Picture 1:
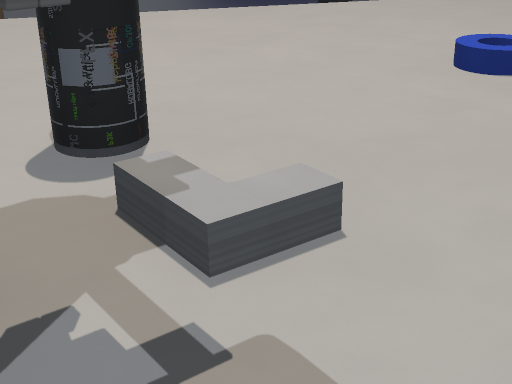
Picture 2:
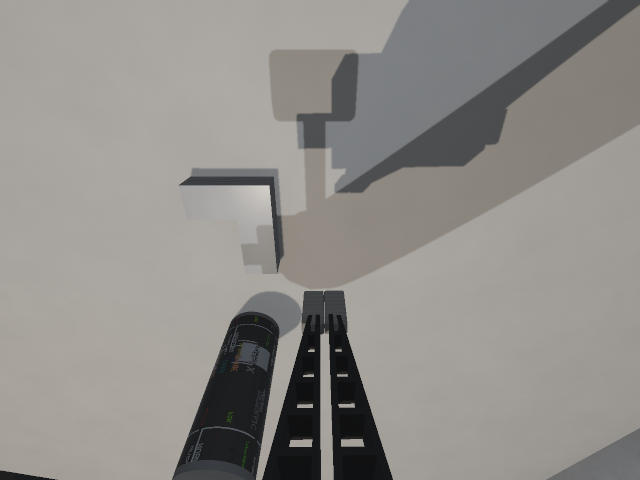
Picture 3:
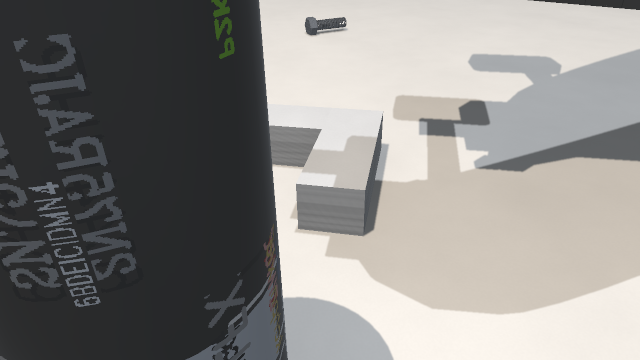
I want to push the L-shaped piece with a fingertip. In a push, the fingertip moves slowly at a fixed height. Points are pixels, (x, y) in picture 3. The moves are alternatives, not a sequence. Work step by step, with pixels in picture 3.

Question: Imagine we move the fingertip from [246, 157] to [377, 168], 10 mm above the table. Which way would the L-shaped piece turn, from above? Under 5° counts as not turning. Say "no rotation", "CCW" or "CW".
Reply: Center of mass: [326, 153]
Looking along the push, its line passes 8 mm right of the center of mass.
Pushing on the right turns it counterclockwise.
Answer: CCW

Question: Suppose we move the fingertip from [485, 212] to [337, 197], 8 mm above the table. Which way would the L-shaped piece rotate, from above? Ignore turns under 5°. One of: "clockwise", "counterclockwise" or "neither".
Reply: Center of mass: [326, 153]
Looking along the push, its line passes 34 mm left of the center of mass.
Pushing on the left turns it clockwise.
Answer: clockwise

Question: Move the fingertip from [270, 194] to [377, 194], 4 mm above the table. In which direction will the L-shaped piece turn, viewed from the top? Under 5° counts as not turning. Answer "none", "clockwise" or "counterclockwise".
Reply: Center of mass: [326, 153]
Looking along the push, its line passes 26 mm right of the center of mass.
Pushing on the right turns it counterclockwise.
Answer: counterclockwise

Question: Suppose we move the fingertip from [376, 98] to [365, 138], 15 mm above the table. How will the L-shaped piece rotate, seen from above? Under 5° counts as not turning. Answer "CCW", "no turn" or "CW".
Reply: Center of mass: [326, 153]
Looking along the push, its line passes 18 mm left of the center of mass.
Pushing on the left turns it clockwise.
Answer: CW

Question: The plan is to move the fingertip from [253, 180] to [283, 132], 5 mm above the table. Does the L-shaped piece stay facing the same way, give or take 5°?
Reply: Center of mass: [326, 153]
Looking along the push, its line passes 30 mm left of the center of mass.
Pushing on the left turns it clockwise.
Answer: No.

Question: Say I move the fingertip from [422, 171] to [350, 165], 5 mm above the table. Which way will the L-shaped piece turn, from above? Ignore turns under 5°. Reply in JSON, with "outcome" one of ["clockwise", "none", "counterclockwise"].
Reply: Center of mass: [326, 153]
The line of the push goes through the center of mass.
That leaves almost no lever to turn it.
Answer: {"outcome": "none"}
